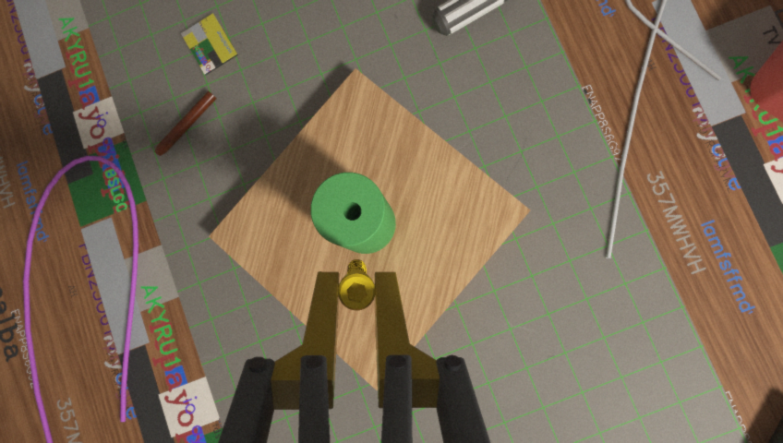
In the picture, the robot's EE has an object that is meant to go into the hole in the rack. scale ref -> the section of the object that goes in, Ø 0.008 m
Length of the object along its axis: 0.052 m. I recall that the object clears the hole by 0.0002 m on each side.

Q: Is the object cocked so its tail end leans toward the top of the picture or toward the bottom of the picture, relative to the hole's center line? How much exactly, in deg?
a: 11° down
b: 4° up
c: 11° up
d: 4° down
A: a
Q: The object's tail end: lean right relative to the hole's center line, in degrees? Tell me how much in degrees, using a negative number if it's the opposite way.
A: 9
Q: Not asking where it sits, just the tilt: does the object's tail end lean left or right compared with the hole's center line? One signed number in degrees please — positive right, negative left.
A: 9
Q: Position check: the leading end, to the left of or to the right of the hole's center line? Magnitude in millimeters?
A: Right, 4.0 mm
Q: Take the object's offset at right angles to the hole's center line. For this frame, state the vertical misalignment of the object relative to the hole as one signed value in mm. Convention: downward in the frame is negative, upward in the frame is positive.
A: -25.8 mm
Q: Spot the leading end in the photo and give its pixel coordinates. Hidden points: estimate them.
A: (356, 267)
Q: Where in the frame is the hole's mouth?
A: (352, 211)
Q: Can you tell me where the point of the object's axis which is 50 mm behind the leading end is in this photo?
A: (356, 291)
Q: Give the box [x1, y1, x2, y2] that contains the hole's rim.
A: [343, 202, 361, 220]
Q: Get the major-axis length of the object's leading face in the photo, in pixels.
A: 18 px
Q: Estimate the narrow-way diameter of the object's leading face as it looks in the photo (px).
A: 18 px
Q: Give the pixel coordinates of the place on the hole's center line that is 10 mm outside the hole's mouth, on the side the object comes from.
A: (348, 208)
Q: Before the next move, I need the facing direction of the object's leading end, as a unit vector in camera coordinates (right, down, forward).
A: [-0.06, -0.07, 1.00]
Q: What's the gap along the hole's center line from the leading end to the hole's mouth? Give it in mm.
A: Hard to tell when looking along the axis: probably 6 to 31 mm. A look from the side would help.
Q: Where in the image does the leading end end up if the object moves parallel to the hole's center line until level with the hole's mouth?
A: (360, 268)
